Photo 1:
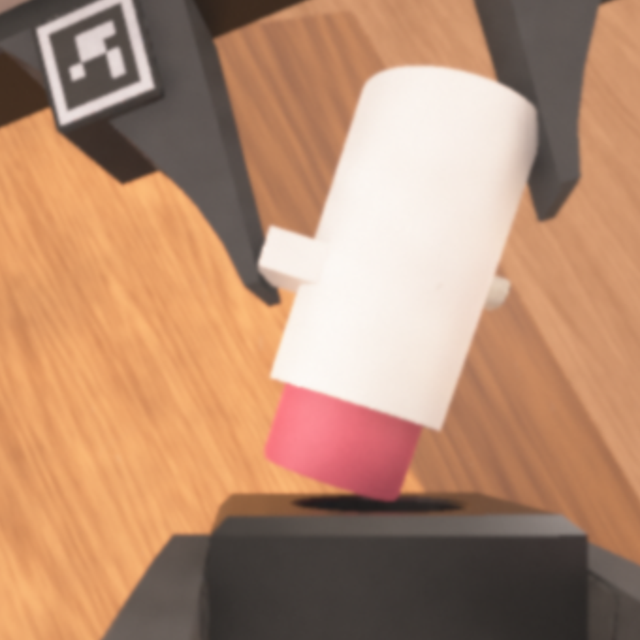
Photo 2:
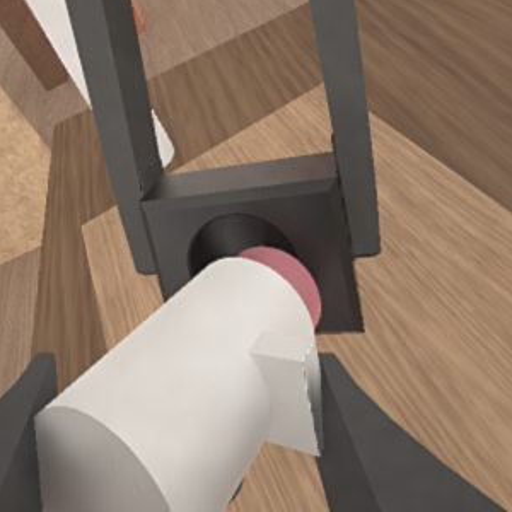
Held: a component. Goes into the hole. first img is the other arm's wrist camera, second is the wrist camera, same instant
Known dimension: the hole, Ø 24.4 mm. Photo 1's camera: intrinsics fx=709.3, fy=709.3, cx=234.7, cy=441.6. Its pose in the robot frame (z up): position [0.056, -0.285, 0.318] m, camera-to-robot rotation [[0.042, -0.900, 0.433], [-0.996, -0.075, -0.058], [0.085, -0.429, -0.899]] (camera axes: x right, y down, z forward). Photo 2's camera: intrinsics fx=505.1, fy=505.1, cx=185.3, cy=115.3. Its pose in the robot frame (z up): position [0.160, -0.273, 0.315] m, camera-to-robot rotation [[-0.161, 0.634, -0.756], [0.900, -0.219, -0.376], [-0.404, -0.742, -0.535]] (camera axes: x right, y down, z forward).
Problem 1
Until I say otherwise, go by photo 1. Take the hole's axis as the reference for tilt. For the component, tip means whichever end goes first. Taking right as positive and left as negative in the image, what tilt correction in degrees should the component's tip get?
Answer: 18°
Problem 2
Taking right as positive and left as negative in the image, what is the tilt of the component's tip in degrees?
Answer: -18°
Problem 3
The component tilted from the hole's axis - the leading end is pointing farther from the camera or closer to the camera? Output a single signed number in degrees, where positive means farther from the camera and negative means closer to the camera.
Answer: 1
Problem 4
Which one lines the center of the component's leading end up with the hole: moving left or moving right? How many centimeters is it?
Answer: Right, 0.72 cm
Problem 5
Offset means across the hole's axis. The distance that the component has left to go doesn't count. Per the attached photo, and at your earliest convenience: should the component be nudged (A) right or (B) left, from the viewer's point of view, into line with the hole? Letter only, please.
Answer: A
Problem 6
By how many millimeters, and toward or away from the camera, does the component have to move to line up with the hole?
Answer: 3.5 mm toward the camera.
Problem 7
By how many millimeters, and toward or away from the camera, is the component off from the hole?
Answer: 3.5 mm away from the camera.
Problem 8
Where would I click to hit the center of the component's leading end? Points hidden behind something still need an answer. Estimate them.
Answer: [328, 477]
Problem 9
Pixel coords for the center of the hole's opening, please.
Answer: [378, 503]
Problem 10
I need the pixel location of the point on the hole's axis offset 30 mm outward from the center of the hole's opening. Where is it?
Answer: [377, 295]
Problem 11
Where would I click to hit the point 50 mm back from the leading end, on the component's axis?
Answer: [437, 153]
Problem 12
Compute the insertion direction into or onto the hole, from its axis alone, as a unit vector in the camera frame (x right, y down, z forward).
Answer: [0.01, 1.00, 0.01]
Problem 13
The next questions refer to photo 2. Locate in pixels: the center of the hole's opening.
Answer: [242, 267]
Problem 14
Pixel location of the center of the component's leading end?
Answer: [273, 291]
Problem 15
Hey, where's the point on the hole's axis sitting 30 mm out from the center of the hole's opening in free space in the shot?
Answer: [216, 356]
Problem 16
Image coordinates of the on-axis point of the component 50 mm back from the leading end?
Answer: [125, 469]
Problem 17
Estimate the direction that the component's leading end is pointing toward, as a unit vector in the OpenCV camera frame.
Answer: [0.54, -0.20, 0.81]
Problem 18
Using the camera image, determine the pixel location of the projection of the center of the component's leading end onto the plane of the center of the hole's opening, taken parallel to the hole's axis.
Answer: [275, 283]
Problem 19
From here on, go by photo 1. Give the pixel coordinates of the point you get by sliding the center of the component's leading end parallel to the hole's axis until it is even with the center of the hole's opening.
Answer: [328, 500]
